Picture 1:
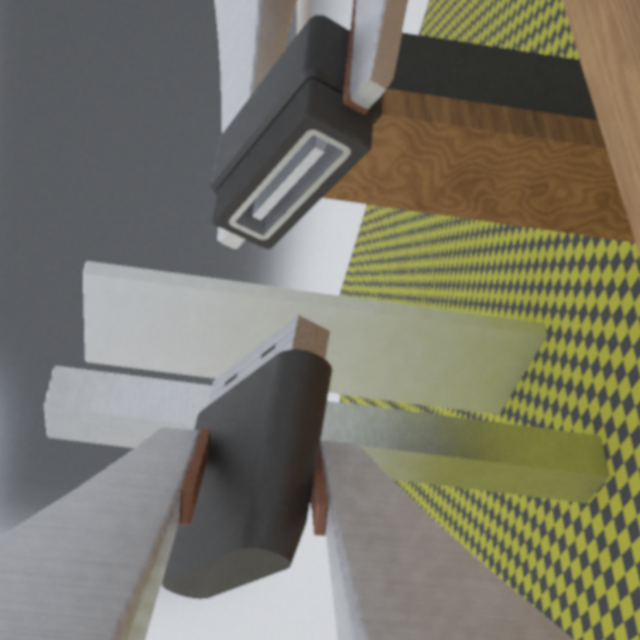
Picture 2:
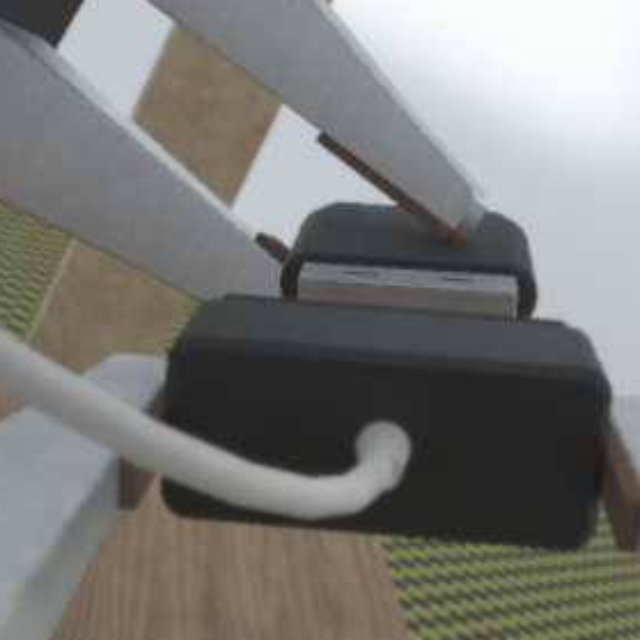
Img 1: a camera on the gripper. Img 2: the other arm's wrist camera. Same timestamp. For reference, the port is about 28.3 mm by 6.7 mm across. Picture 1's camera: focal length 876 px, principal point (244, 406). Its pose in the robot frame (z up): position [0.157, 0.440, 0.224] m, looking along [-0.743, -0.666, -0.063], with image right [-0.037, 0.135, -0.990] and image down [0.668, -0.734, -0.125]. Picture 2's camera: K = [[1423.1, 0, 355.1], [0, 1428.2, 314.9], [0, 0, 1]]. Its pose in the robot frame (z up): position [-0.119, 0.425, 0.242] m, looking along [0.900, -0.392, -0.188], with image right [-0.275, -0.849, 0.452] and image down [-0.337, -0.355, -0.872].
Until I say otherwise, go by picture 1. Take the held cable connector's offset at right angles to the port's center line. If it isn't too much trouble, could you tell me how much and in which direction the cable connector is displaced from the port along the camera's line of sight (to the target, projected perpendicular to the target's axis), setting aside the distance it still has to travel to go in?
2.1 mm away from the camera

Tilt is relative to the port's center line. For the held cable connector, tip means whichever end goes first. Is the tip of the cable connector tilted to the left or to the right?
The tip is tilted to the right.

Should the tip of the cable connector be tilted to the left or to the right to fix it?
The tip should be tilted to the left.

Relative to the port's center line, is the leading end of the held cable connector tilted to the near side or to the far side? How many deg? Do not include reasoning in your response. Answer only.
Far side, 1°

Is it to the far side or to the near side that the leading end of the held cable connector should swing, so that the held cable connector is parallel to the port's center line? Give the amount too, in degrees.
Near side, 1°

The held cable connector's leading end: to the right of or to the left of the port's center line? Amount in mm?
Right, 0.8 mm

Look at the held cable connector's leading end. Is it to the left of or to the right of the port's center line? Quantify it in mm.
Right, 0.8 mm

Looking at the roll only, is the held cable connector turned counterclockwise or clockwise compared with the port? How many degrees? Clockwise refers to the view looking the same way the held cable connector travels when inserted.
Clockwise, 1°

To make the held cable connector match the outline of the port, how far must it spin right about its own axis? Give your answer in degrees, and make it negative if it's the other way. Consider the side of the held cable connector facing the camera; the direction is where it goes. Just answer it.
-1

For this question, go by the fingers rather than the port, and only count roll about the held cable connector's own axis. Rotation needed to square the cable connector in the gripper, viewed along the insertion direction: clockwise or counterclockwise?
Counterclockwise

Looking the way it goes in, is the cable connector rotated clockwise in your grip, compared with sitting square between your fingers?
Yes
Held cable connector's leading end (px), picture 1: (268, 356)
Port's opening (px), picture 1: (286, 189)
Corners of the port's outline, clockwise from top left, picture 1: (312, 134), (345, 151), (263, 236), (233, 222)
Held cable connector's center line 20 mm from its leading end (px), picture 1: (245, 461)
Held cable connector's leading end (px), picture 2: (406, 307)
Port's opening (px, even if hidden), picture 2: (389, 371)
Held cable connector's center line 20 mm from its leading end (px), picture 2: (410, 265)
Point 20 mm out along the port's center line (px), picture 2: (392, 323)
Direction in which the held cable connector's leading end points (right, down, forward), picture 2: [-0.07, 0.30, -0.95]
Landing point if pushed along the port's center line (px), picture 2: (402, 387)
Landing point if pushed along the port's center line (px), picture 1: (289, 197)
